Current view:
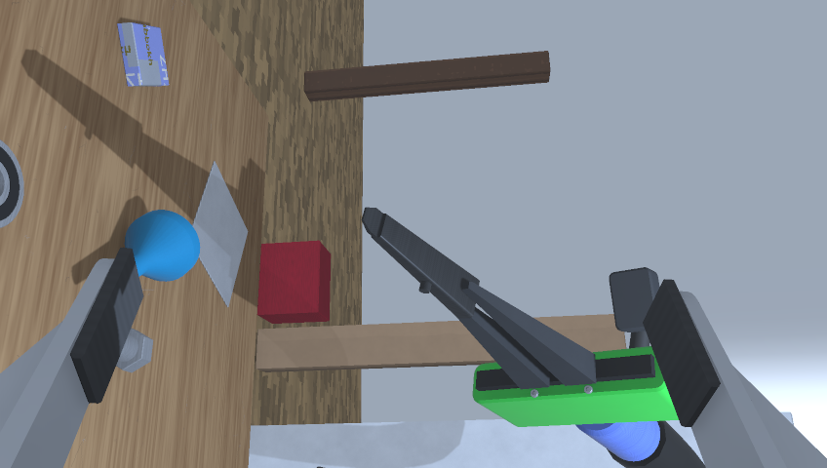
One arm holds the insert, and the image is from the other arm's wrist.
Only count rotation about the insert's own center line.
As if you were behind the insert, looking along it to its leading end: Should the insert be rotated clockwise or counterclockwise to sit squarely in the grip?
clockwise
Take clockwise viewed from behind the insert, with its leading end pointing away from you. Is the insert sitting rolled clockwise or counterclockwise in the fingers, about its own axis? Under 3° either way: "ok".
counterclockwise
